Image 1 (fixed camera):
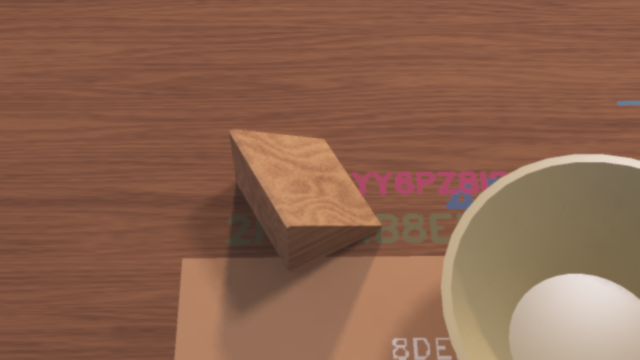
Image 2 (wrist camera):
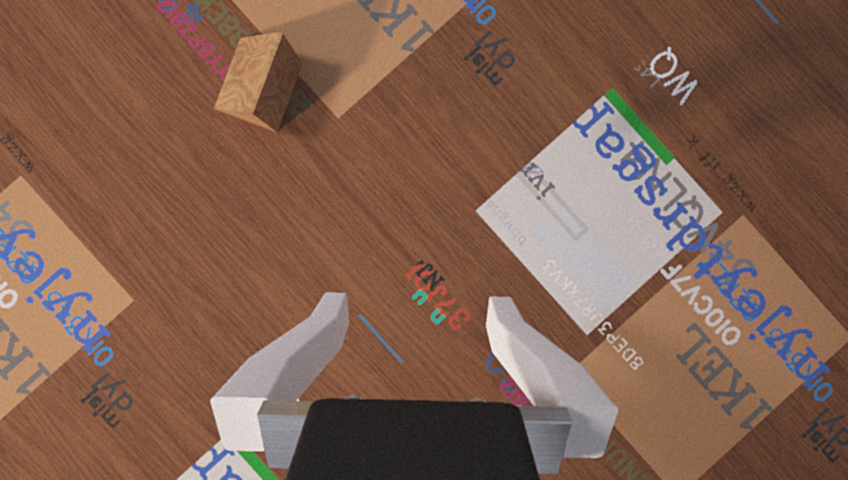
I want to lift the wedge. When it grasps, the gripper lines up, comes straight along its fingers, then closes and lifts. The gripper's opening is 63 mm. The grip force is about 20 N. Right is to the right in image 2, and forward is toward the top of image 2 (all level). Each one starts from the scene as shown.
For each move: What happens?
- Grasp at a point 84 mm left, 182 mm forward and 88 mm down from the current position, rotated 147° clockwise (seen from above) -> A finger hits the wedge on the way in.
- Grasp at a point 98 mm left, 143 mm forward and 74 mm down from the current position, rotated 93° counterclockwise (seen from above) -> A finger hits the wedge on the way in.
